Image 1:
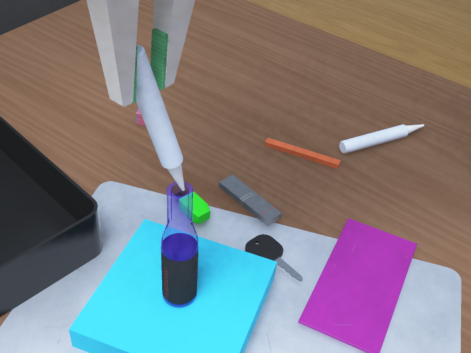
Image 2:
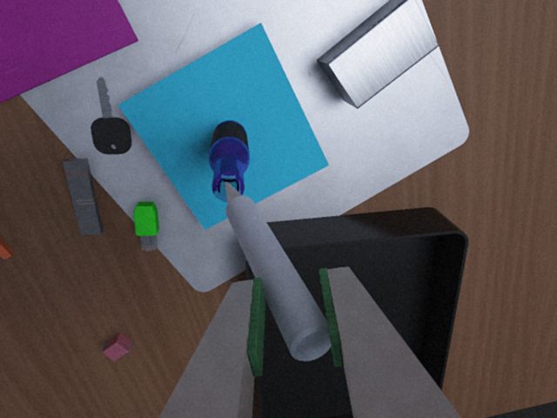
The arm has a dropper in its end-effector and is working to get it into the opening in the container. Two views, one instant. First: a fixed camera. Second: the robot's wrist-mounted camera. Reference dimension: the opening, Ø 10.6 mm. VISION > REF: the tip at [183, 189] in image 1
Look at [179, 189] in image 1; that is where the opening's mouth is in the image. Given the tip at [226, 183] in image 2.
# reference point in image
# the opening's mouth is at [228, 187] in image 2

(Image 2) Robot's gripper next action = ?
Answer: Swing the dropper's rear end 14° left and 5° closer to the camera, pivoting on its tip. Move the dropper 1 mm right and 2 mm farther from the camera. Then slide it straight in.
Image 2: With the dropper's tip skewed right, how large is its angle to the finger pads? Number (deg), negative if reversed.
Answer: -19
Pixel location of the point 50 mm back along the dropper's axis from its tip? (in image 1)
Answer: [159, 128]
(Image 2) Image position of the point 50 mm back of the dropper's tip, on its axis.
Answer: [258, 242]
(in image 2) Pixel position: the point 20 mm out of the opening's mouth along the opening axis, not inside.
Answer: [227, 204]
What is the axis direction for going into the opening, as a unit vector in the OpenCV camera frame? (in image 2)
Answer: [-0.11, -0.41, 0.91]
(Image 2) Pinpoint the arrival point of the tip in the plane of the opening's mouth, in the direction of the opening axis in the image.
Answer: [226, 182]
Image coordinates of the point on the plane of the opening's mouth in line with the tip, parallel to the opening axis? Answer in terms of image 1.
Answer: [183, 191]
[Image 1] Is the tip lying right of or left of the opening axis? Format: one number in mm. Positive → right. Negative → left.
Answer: +2
